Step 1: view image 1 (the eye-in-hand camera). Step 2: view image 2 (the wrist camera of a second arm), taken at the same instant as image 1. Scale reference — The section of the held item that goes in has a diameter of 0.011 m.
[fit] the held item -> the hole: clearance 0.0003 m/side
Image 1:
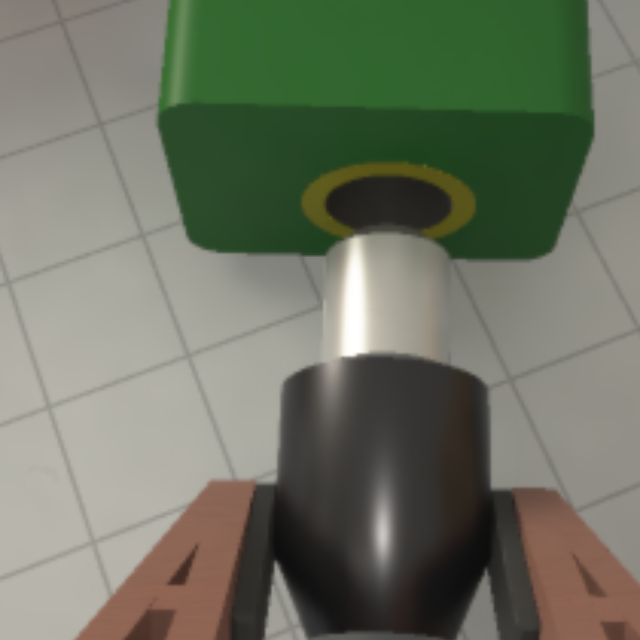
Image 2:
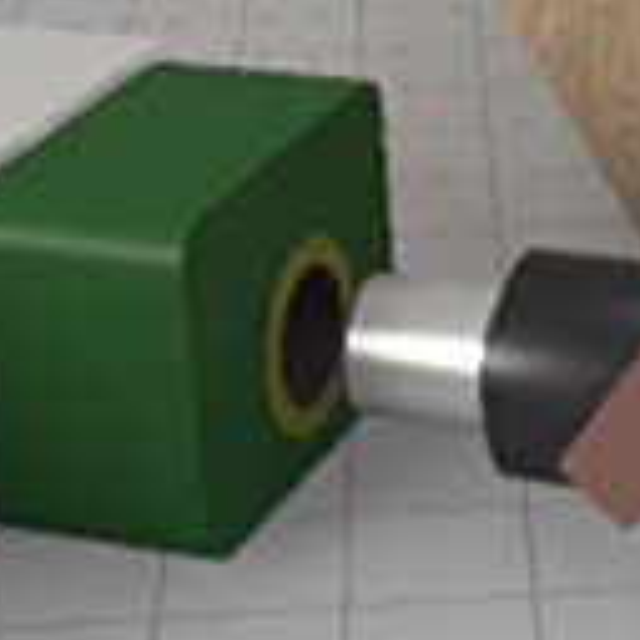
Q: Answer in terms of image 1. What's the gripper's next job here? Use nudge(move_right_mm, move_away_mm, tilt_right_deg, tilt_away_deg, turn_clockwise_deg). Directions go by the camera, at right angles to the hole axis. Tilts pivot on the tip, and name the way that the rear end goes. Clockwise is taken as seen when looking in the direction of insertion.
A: nudge(0.0, 0.0, 0, 0, 0)
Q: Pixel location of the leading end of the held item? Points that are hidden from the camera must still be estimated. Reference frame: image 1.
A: (388, 243)
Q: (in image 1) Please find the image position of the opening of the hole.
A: (388, 205)
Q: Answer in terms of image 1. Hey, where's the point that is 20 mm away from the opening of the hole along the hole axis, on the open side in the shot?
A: (384, 418)
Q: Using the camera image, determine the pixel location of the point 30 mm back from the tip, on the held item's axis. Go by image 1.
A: (381, 585)
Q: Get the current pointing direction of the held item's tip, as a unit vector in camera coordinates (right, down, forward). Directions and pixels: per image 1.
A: [0.02, -0.92, 0.39]
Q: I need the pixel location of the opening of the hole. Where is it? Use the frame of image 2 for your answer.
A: (311, 336)
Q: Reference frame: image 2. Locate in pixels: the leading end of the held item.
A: (356, 341)
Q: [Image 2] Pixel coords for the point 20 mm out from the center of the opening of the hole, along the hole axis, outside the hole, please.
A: (552, 367)
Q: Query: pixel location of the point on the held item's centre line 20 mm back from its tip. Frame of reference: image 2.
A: (600, 372)
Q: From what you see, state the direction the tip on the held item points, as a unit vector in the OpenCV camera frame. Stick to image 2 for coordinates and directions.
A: [-0.94, -0.11, 0.33]
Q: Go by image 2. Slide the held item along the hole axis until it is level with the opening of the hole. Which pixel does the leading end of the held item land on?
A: (311, 335)
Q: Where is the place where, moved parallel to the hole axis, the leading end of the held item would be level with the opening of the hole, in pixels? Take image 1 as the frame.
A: (388, 205)
